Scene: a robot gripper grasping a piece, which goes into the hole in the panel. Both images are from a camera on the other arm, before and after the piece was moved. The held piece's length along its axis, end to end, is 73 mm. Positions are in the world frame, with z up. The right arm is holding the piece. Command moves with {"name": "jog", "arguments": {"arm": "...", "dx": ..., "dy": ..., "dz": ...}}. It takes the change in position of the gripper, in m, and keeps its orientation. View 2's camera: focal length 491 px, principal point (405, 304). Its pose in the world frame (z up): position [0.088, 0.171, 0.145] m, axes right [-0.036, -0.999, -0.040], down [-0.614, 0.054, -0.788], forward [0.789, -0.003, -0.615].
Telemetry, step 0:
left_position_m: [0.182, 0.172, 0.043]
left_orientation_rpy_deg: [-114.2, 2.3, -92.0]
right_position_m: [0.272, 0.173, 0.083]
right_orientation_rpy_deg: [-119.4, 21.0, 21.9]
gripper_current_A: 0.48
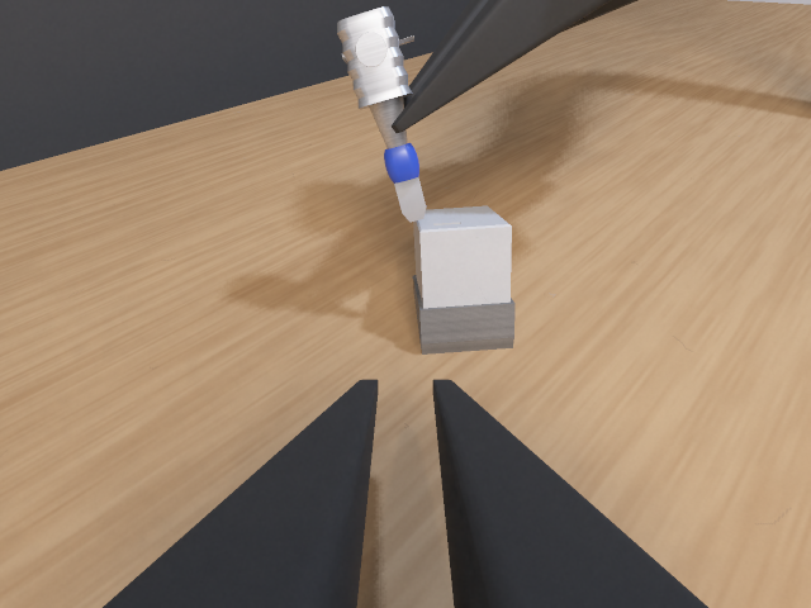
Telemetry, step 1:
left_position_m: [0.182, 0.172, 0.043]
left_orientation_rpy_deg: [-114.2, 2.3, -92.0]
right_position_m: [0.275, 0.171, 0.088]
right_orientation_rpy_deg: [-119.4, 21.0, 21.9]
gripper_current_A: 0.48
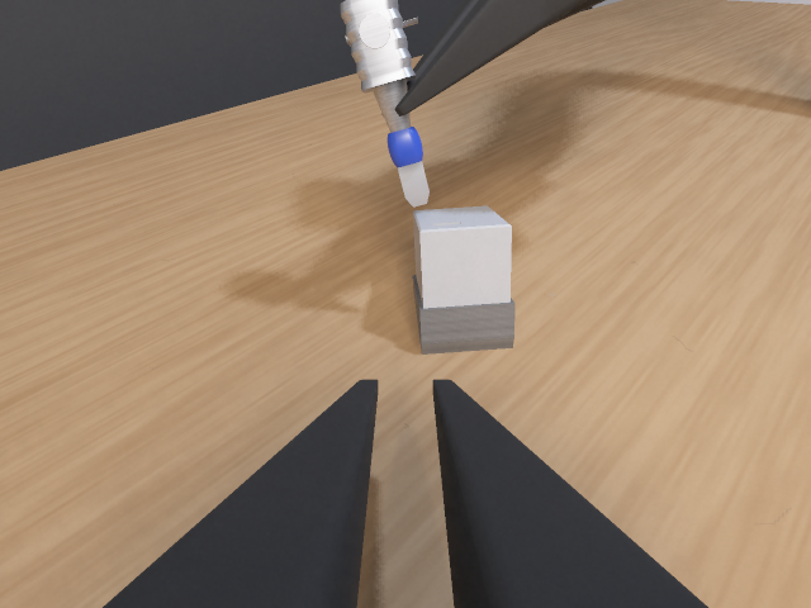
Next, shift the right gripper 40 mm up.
{"name": "jog", "arguments": {"arm": "right", "dx": 0.000, "dy": 0.000, "dz": 0.040}}
